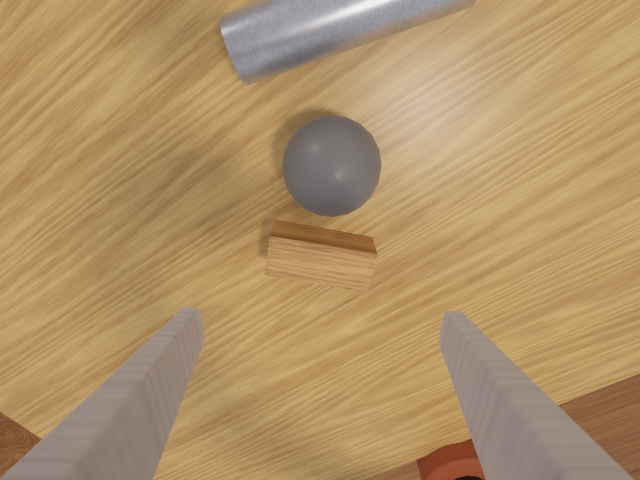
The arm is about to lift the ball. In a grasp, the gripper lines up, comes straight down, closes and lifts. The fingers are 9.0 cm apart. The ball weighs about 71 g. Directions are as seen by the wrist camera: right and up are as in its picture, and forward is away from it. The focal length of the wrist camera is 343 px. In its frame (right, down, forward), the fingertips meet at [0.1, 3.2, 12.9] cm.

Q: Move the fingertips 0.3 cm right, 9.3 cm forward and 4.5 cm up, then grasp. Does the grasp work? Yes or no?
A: No

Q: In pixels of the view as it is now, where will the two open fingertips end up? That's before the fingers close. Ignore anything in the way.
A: [255, 218] and [394, 220]

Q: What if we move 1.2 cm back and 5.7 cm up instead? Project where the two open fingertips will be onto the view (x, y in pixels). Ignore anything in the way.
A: [190, 166] and [454, 169]

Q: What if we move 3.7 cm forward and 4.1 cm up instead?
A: [228, 220] and [414, 222]
